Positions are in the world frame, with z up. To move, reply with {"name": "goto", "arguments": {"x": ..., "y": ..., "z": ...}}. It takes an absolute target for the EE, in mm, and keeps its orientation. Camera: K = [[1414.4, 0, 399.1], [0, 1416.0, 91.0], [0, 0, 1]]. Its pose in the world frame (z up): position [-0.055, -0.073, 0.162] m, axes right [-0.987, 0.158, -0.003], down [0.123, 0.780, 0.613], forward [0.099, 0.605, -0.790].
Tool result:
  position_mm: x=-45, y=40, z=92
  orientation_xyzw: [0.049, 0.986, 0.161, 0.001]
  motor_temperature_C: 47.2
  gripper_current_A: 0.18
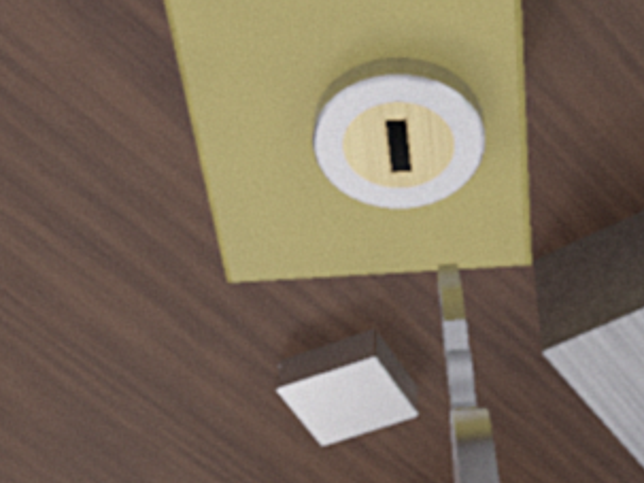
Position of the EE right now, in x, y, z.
x=-45, y=40, z=92

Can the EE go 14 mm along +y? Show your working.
Now at x=-45, y=40, z=92
Move by x=0, y=14, z=0
x: -45 + 0 = -45
y: 40 + 14 = 54
z: 92 + 0 = 92
Answer: {"name": "goto", "arguments": {"x": -45, "y": 54, "z": 92}}
